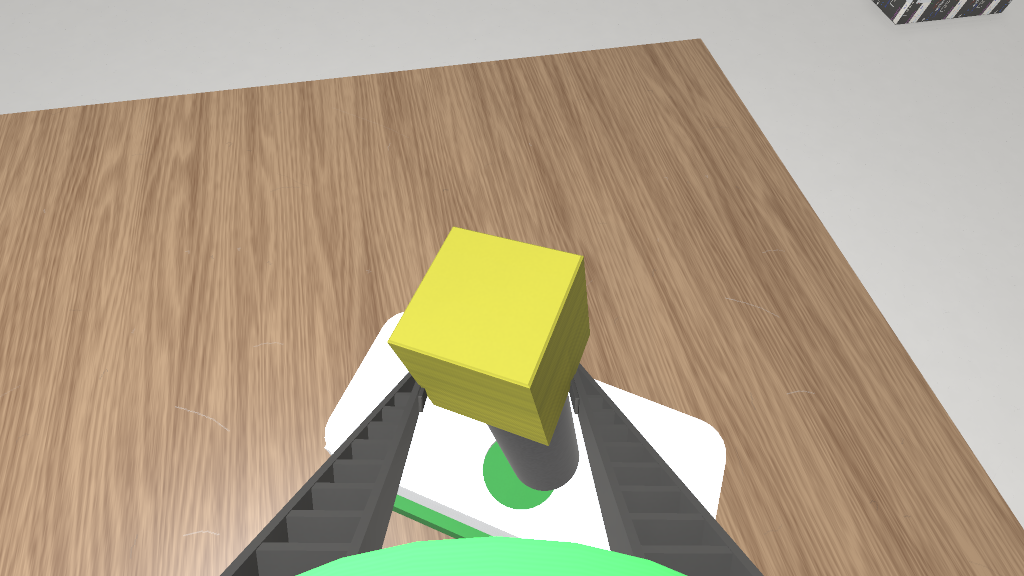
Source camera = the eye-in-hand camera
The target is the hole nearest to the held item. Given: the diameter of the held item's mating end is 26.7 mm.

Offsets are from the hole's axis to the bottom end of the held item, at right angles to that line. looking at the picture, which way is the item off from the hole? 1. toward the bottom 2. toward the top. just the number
2

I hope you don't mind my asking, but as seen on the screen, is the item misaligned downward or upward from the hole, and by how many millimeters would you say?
Upward, 3.0 mm

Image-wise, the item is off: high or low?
High

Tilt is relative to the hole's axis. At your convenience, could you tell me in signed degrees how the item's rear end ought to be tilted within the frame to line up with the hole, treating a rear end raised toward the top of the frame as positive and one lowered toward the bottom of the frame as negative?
-3°

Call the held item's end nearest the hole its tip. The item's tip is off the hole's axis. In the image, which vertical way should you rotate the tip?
Up

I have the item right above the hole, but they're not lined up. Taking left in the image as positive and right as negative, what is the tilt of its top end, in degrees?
12°

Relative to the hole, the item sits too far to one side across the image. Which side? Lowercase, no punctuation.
right
